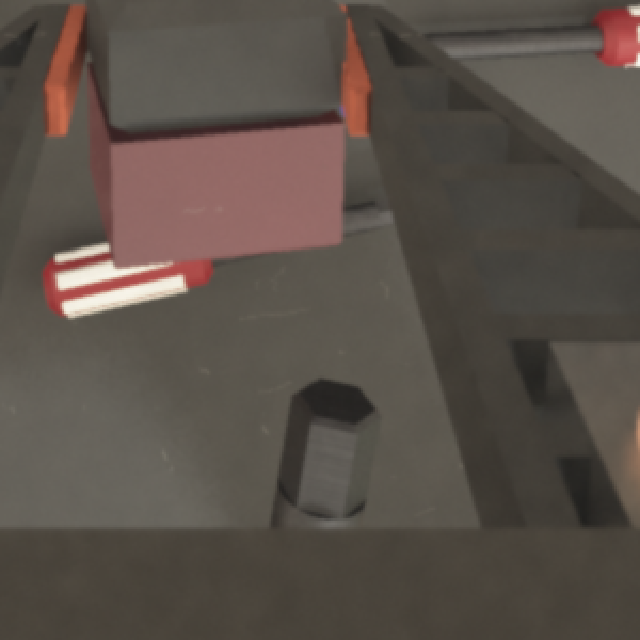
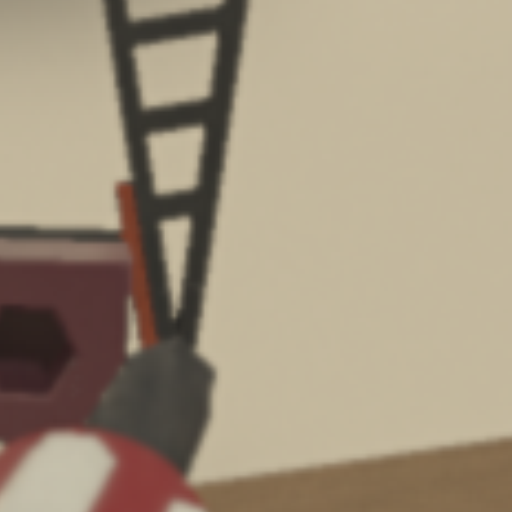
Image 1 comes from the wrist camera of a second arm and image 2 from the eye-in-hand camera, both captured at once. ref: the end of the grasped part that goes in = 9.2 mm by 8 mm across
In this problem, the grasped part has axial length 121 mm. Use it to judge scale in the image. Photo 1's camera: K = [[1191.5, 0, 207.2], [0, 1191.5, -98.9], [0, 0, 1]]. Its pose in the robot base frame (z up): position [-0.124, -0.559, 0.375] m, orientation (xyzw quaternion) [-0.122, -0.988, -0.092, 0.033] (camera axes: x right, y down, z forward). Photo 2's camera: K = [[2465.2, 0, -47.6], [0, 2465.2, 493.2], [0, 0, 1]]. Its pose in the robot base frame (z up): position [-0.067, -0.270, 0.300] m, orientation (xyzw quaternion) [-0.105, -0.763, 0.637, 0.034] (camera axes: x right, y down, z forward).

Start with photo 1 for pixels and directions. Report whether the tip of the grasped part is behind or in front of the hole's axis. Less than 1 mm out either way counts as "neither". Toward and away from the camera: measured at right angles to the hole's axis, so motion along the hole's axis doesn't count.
Behind

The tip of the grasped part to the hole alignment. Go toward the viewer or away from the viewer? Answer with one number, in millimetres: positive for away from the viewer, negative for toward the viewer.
-1.4

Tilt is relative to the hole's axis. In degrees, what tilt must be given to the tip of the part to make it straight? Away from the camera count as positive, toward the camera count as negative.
-4°

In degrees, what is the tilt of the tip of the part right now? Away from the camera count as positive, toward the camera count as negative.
+4°

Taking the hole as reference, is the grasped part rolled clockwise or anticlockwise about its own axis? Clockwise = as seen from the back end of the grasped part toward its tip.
Anticlockwise

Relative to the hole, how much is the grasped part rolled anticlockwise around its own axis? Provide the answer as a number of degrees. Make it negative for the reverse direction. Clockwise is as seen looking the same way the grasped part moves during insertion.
21

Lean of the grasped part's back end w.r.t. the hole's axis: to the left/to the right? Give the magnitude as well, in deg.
Left, 8°

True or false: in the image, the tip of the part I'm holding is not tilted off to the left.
True
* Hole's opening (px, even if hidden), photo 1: (208,207)
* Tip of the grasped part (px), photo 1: (337,400)
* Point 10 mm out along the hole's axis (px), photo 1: (208,300)
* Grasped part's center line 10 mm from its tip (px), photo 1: (321,488)
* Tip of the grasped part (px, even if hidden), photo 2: (169,384)
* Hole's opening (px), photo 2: (25,353)
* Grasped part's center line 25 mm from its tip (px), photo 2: (143,436)
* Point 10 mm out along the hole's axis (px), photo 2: (26,374)
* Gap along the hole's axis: 21.9 mm
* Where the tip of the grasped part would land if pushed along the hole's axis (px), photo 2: (155,338)
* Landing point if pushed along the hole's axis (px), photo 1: (342,203)

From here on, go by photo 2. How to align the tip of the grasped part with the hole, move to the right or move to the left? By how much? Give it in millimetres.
Left, 12.9 mm

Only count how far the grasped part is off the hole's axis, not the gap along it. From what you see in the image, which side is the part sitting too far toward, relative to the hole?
The right
